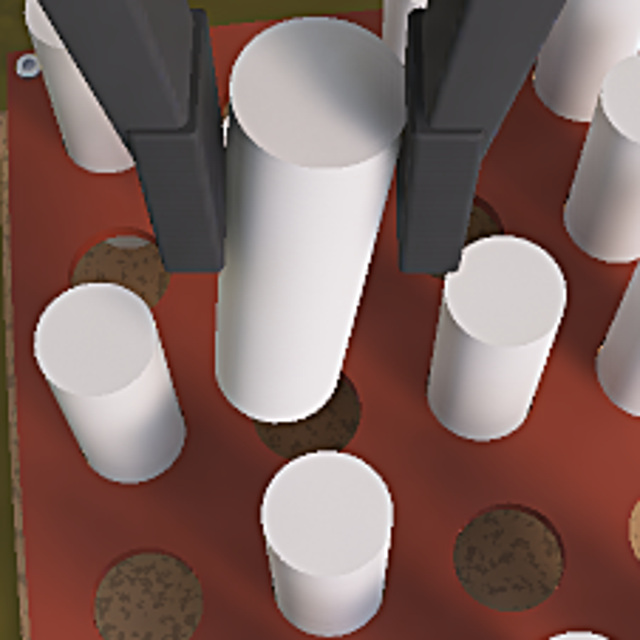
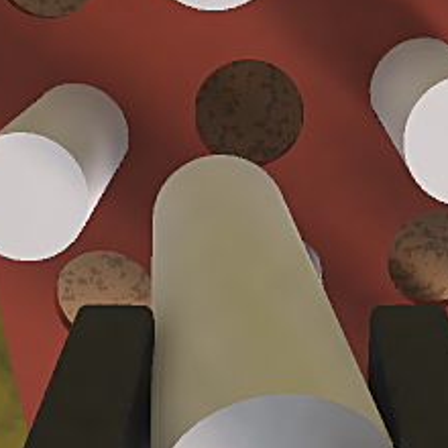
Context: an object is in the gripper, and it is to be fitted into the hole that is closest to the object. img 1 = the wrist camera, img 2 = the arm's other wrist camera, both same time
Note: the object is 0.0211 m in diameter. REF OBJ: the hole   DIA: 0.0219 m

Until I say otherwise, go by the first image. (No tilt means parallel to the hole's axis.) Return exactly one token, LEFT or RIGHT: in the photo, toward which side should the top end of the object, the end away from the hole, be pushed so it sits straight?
LEFT
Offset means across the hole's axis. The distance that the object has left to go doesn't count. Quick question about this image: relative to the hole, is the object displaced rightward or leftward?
It's displaced leftward.
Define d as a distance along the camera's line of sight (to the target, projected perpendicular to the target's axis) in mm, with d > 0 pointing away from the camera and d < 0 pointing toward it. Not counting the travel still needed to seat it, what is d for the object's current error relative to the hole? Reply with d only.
-8.2
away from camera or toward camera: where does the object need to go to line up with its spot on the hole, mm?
away from camera, 8.2 mm
